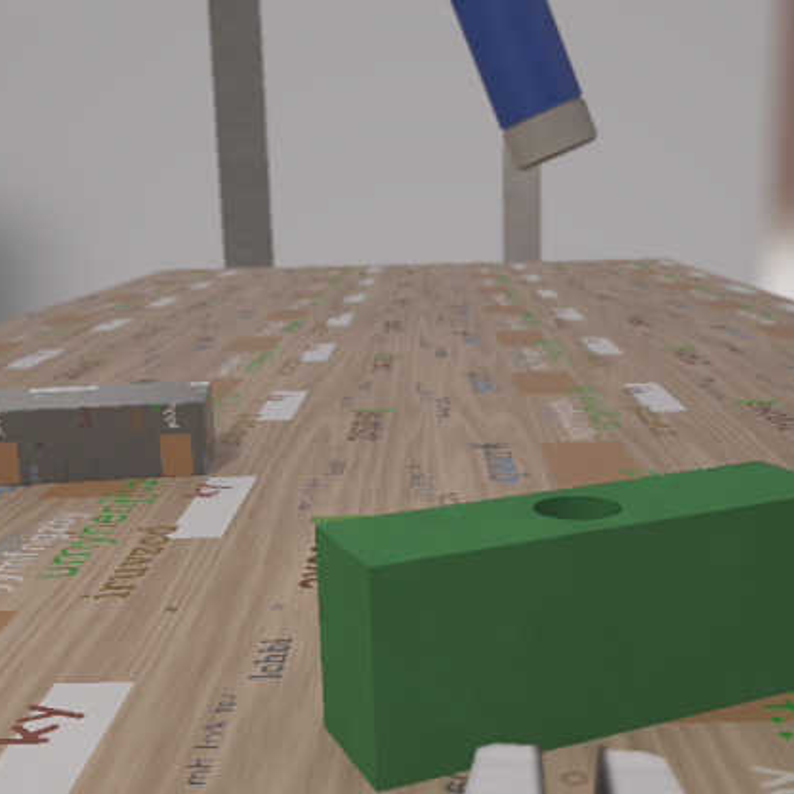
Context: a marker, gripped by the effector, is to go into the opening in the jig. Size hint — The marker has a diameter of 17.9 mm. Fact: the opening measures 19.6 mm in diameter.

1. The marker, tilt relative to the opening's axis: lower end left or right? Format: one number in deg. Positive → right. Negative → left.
21
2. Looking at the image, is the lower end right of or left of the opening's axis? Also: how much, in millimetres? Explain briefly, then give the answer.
Lower end at x=558, y=156, opening at x=577, y=507
Gap along the axis ≈ 74.9 mm
Pushed straight in, it lands at x=557, y=509
Its miss has a component of 19.6 px left
Scale that way ≈ 4.59 px/mm
Offset = 19.6 / 4.59 = 4.3 mm
Answer: 4.3 mm left
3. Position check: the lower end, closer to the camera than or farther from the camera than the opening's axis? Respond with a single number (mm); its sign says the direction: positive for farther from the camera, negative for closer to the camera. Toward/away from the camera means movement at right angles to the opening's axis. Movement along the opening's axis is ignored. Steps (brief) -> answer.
Lower end at x=558, y=156, opening at x=577, y=507
Gap along the axis ≈ 74.9 mm
Pushed straight in, it lands at x=557, y=509
Its miss has a component of 1.8 px closer to the camera
Scale that way ≈ 1.25 px/mm
Offset = 1.8 / 1.25 = 1.4 mm
Answer: -1.4
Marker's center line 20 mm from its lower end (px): x=521, y=61
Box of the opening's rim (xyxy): [532, 495, 622, 520]
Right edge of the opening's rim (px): x=622, y=507
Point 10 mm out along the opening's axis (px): x=577, y=463
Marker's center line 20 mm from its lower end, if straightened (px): x=558, y=52
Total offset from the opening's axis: 4.5 mm
